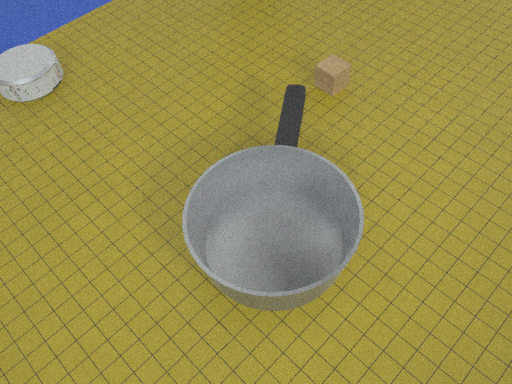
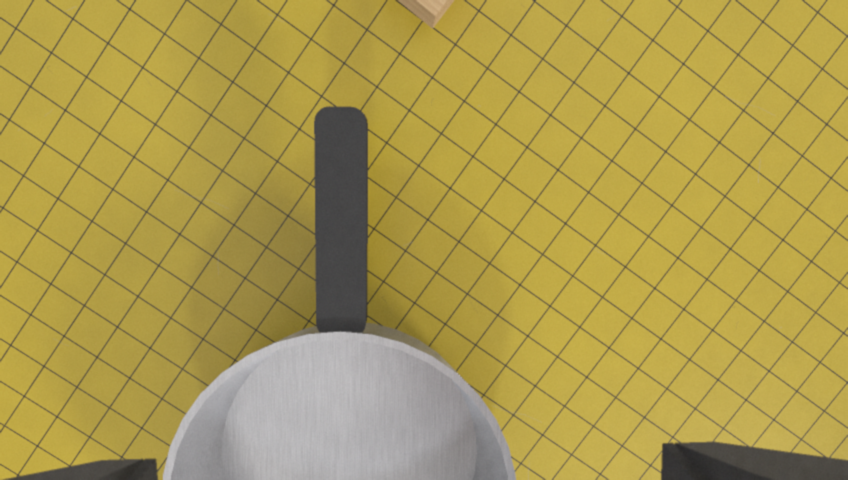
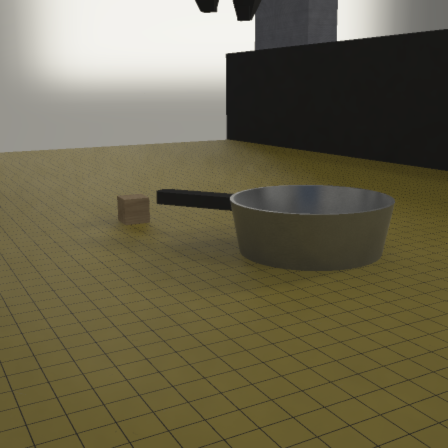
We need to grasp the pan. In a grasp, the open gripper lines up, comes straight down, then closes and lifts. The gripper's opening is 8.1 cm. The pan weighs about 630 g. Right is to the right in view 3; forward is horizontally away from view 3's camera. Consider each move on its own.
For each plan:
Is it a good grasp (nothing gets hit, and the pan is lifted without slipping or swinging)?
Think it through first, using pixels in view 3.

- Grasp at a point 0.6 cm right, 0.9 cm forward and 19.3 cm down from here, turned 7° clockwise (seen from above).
Open fingertips: (215, 203) and (252, 191)
Their height above the table: 4.0 cm
Way in: a finger hits the pan at (209, 194).
Answer: No

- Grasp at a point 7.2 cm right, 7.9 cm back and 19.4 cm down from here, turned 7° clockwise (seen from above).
Open fingertips: (284, 220) and (318, 206)
Their height above the table: 4.0 cm
Way in: clear.
Between the pads: nothing. They close 3.6 cm short of it.
Answer: No
